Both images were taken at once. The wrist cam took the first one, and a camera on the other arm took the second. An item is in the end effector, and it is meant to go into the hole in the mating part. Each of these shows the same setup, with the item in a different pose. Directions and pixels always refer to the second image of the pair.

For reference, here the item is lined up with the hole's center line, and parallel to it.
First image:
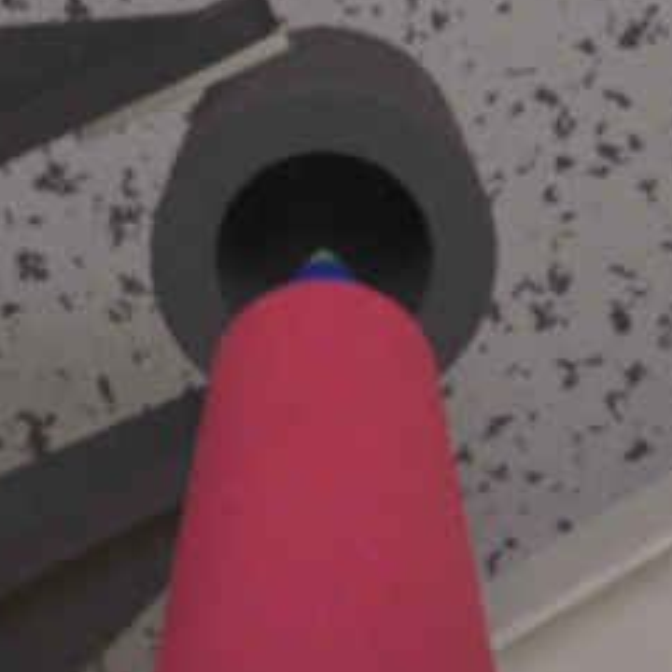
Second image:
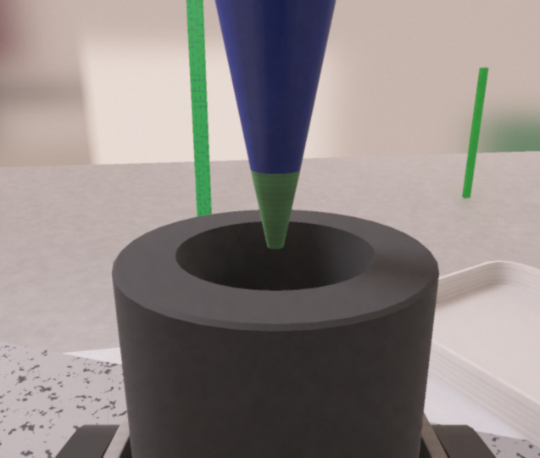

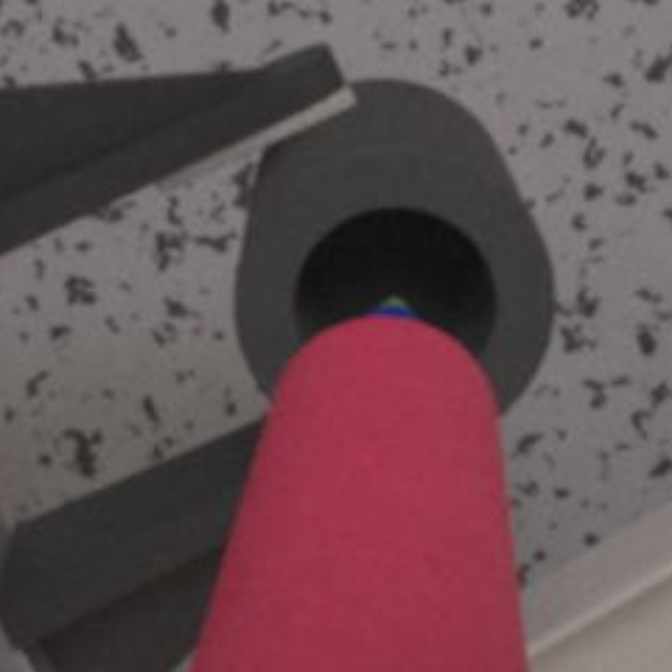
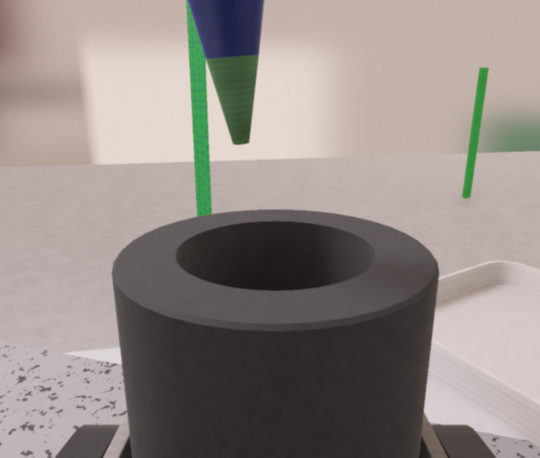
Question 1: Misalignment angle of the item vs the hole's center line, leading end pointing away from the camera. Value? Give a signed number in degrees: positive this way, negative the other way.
2.2

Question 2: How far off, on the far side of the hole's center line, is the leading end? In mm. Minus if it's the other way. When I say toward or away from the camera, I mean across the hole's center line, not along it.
1.1

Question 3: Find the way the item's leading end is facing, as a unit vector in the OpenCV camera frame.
[0.08, 0.94, 0.34]
